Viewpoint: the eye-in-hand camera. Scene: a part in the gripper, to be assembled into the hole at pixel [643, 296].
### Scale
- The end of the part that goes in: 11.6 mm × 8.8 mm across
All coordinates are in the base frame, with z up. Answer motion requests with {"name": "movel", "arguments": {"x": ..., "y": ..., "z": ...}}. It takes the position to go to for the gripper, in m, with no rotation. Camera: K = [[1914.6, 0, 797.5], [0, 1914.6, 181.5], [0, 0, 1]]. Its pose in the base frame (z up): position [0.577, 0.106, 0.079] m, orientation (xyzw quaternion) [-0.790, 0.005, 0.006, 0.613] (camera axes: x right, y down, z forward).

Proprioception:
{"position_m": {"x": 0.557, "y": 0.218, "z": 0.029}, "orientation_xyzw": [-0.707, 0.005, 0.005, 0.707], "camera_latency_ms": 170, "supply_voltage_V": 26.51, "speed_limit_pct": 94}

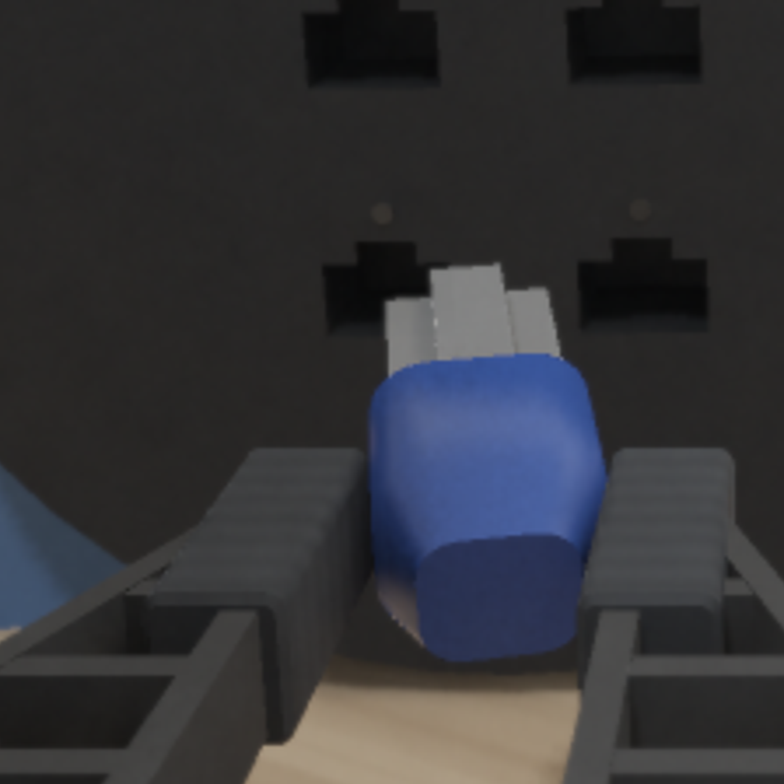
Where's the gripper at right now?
{"x": 0.557, "y": 0.218, "z": 0.029}
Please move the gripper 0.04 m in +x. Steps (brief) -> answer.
Now at {"x": 0.557, "y": 0.218, "z": 0.029}
Move by {"x": 0.040, "y": 0.000, "z": 0.000}
x: 0.557 + 0.040 = 0.597
y: 0.218 + 0.000 = 0.218
z: 0.029 + 0.000 = 0.029
=> {"name": "movel", "arguments": {"x": 0.597, "y": 0.218, "z": 0.029}}
